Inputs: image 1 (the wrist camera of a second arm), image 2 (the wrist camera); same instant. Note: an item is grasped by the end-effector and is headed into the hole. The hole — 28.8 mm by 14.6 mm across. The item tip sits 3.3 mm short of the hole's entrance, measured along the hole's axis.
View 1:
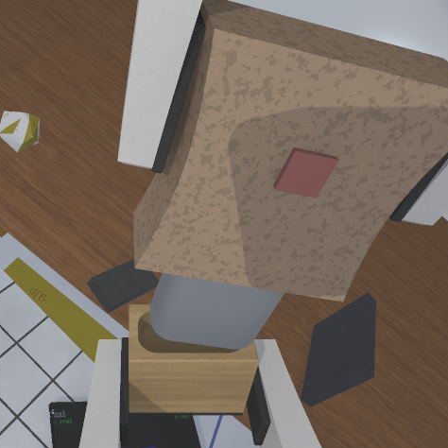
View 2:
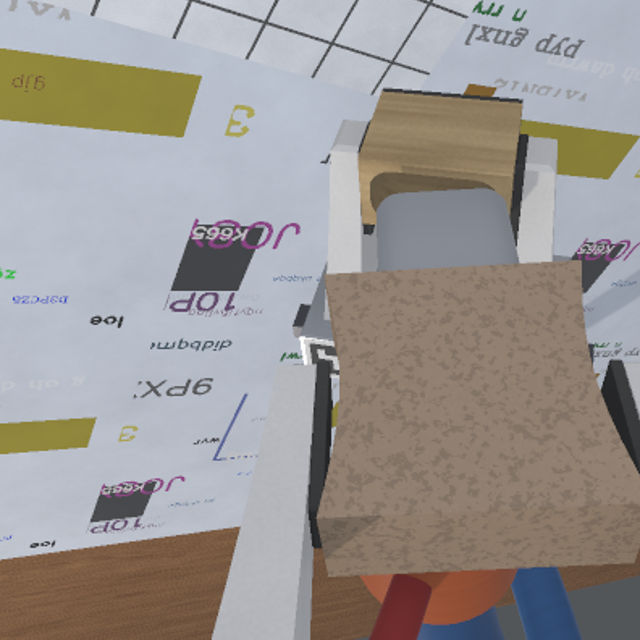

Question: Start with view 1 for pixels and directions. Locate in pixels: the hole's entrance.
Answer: [190, 330]

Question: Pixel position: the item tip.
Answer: [199, 324]

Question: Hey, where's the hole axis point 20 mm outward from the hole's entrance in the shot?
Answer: [197, 279]

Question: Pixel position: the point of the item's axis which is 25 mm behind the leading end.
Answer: [234, 257]

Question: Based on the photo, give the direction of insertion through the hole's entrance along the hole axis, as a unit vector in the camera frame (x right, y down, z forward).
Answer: [0.00, 0.73, 0.68]

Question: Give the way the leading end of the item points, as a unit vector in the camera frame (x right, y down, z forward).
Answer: [-0.23, 0.72, 0.66]

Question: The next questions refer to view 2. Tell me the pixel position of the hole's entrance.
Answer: [433, 201]

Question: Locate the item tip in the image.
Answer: [440, 213]

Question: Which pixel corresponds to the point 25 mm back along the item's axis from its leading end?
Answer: [451, 299]

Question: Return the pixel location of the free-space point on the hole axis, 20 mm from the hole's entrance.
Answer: [418, 265]

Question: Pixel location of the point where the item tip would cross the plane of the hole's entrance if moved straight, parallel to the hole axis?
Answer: [443, 204]

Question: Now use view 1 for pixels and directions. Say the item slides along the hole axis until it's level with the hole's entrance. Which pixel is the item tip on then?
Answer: [198, 332]

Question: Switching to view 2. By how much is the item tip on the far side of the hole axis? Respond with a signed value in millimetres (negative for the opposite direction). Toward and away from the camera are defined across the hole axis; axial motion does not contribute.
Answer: 0.2

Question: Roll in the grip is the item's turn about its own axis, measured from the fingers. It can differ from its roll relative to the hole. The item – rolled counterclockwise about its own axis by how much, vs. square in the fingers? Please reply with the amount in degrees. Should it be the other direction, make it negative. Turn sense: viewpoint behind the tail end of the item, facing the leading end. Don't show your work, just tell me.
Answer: 2.7

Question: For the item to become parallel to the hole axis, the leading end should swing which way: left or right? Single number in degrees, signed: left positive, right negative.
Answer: -13.2

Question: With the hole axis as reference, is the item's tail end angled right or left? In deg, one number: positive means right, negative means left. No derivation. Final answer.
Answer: 13.2

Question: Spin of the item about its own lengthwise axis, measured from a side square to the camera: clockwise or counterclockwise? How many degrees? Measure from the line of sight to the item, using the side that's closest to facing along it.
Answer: 5.3° clockwise

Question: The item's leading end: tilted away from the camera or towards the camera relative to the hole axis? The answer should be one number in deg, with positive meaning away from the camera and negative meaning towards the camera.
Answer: 2.9

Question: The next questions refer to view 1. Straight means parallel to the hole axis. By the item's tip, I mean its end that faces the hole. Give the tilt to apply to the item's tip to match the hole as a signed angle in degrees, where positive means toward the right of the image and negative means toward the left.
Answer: +13.0°

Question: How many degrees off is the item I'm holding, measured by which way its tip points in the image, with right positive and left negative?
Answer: -13.0°
